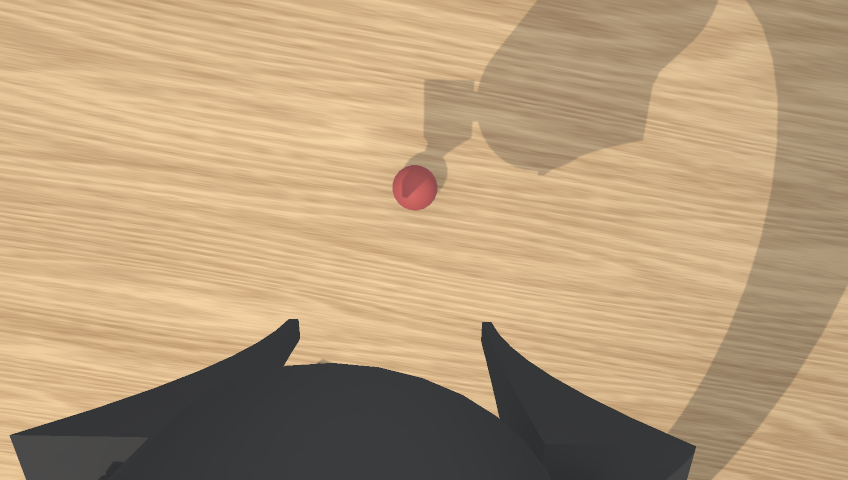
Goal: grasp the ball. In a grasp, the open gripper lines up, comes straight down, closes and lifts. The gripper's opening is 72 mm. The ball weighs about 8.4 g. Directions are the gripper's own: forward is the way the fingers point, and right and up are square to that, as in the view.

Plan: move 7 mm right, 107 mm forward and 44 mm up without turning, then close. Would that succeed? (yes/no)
yes
